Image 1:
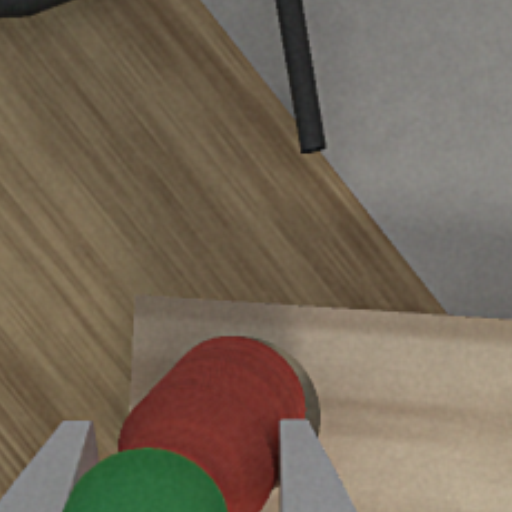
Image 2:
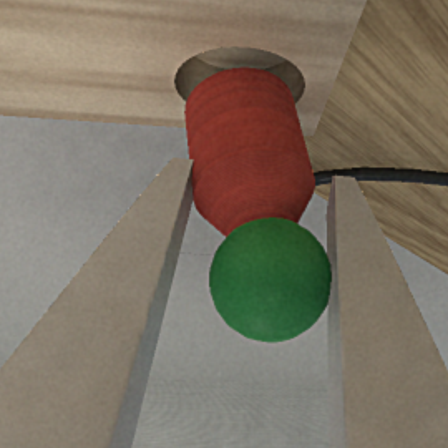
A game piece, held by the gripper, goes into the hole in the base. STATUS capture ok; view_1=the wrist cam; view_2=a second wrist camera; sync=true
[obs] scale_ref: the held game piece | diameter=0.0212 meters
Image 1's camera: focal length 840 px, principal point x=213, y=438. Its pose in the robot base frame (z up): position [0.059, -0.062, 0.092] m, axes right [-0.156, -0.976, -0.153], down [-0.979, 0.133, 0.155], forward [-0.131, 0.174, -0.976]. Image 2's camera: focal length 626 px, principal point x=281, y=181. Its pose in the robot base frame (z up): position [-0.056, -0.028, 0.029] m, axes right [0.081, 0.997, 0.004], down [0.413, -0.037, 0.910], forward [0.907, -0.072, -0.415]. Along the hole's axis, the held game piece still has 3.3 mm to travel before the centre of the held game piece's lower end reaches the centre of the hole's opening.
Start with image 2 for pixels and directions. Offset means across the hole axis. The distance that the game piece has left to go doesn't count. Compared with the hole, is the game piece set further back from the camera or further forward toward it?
Further back
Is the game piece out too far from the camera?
Yes
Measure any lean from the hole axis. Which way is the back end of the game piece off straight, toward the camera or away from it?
Toward the camera, by 16°.
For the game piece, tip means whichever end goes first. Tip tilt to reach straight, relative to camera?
16° toward the camera.
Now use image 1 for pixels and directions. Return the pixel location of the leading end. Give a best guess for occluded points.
x=237, y=401
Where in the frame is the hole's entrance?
x=239, y=417
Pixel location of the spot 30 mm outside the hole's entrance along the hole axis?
x=209, y=449
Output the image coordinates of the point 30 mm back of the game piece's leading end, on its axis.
x=171, y=496
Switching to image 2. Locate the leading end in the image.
x=239, y=108
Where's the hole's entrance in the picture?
x=240, y=86
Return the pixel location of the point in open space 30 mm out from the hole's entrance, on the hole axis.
x=236, y=234
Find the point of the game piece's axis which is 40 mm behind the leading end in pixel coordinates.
x=272, y=286
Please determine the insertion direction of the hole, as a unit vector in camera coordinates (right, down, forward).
[0.00, -0.91, 0.41]
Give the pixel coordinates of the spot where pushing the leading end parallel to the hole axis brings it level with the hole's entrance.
x=239, y=94
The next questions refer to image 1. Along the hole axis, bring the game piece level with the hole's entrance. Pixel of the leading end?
x=239, y=399
